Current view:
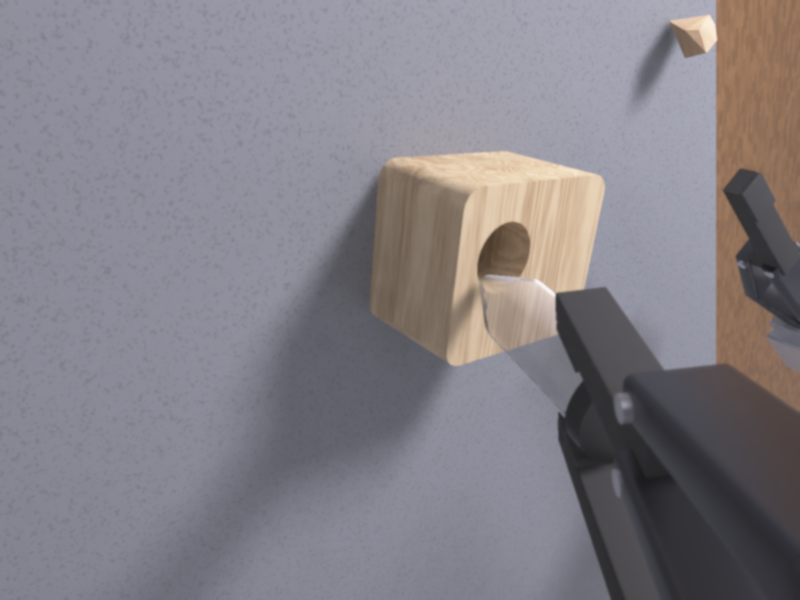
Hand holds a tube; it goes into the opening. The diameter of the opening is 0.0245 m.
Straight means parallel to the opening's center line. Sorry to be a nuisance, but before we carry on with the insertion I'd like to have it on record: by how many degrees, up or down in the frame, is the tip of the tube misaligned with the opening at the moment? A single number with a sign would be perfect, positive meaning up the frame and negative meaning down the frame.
+10.9°
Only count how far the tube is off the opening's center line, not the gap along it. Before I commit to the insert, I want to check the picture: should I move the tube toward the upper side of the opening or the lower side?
Move it toward the upper side in the picture.
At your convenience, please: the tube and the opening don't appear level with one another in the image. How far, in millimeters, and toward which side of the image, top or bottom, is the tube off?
Toward the bottom, 9 mm
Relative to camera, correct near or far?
Far
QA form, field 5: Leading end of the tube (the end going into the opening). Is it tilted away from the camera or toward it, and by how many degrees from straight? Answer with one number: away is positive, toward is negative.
13.1°
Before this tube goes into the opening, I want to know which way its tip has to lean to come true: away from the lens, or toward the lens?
Toward the lens
